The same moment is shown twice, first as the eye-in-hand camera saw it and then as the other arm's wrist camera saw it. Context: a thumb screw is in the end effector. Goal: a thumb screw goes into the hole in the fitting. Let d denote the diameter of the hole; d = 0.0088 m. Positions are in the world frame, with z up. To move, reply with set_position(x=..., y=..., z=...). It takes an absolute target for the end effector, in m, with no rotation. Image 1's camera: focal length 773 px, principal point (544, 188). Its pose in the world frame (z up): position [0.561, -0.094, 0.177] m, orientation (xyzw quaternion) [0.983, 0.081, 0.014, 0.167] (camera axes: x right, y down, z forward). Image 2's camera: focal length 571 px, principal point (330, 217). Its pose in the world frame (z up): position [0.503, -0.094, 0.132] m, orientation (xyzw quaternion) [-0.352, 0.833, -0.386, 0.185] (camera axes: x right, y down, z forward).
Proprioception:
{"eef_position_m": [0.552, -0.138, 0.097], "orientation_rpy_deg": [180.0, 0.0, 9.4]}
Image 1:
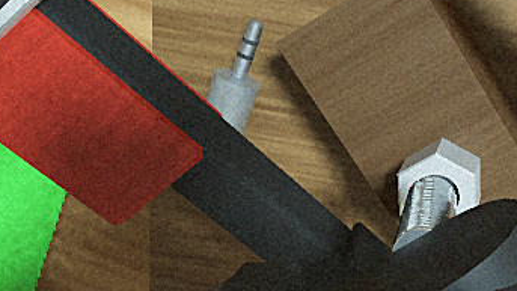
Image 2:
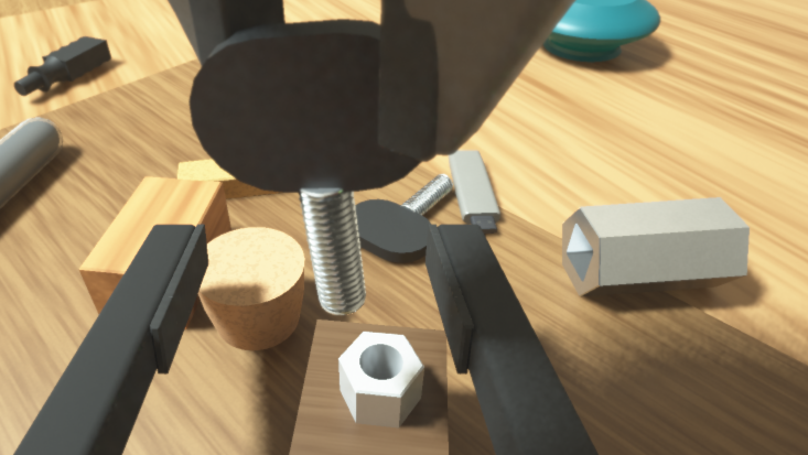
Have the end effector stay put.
set_position(x=0.552, y=-0.138, z=0.097)
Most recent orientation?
[180.0, 0.0, 9.4]
